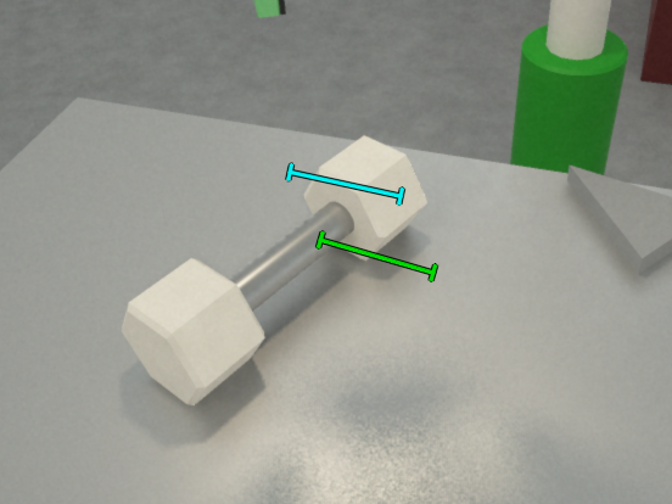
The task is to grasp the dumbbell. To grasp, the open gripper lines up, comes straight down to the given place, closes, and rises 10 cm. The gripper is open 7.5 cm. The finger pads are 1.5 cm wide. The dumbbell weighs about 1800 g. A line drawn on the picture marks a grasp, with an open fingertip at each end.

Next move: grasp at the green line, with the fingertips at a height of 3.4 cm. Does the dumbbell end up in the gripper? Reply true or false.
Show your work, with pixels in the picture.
Open fingertips: (320, 239) and (433, 272)
Way in: a finger hits the dumbbell at (317, 220).
Answer: false
